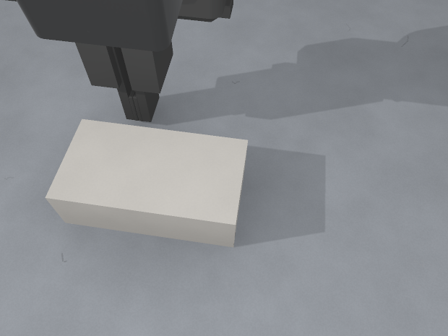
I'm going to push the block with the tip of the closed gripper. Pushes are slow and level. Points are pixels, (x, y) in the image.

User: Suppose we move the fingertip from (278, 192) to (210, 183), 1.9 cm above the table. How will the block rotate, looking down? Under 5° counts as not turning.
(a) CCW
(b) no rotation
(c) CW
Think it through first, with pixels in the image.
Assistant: In the image, it goes mostly left.
The center of mass is at (156, 181). Projected to the push's height, it's at (154, 175).
The push's line passes through the center of mass.
Pushing left, through the center of mass, slides it with almost no turn.
Answer: b
